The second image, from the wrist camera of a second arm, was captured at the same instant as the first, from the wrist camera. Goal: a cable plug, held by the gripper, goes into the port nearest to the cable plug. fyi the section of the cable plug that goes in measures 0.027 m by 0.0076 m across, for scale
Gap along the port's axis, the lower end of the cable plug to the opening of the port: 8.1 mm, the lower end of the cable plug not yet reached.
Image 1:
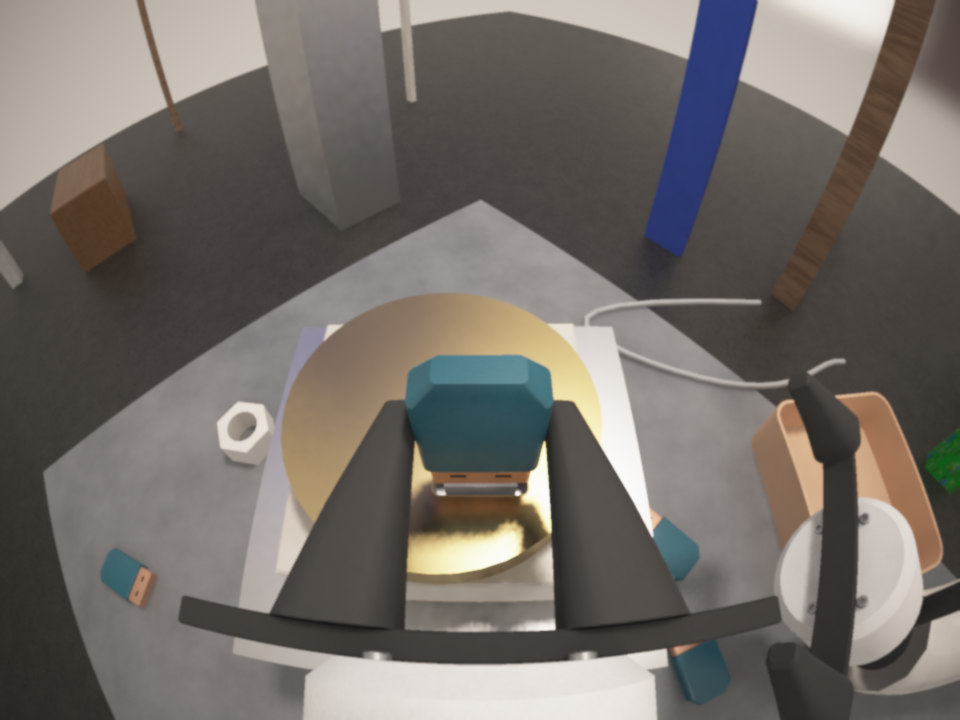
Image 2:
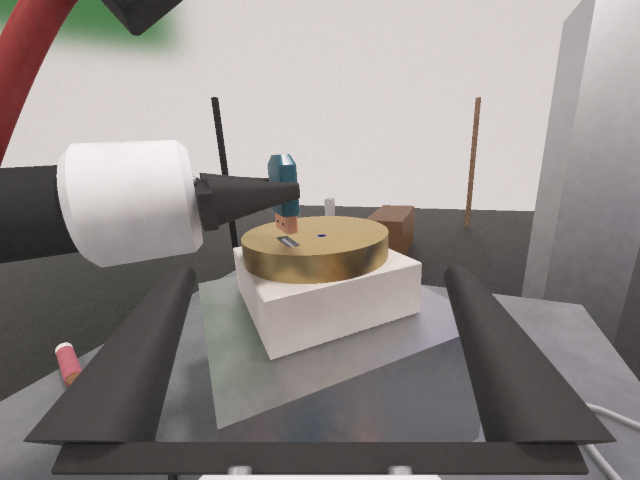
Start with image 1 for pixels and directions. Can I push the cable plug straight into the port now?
Yes. It's lined up and straight, so slide it straight in.
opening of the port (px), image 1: (480, 482)
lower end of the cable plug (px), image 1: (480, 471)
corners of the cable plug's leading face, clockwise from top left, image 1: (433, 459), (528, 458), (530, 483), (431, 483)
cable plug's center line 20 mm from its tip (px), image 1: (480, 438)
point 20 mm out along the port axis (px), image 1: (480, 452)
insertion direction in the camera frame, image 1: [0.00, 0.61, 0.79]
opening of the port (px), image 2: (287, 241)
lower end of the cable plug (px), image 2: (286, 229)
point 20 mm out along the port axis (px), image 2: (285, 211)
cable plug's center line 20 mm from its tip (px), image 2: (284, 199)
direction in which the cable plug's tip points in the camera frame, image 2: [0.06, 0.96, 0.27]
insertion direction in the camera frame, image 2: [0.05, 0.96, 0.28]
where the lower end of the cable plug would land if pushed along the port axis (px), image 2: (287, 241)
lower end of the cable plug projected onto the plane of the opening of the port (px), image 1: (480, 482)
